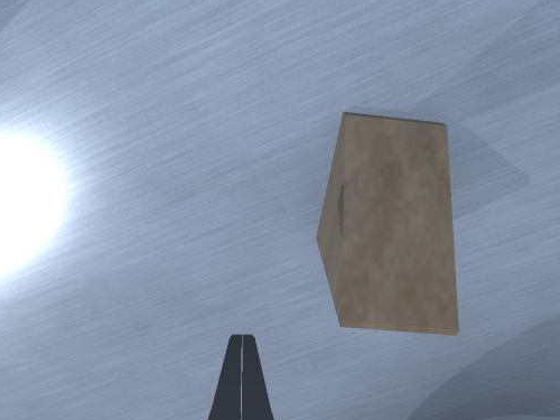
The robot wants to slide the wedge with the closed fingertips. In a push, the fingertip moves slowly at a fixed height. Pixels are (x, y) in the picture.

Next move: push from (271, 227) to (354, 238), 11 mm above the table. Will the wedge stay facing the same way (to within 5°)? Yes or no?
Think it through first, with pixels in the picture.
In the picture, it goes mostly right.
The center of mass is at (383, 223). Projected to the push's height, it's at (380, 219).
The push's line passes below the center of mass.
Pushing right, below the center of mass, turns it counterclockwise.
Answer: No
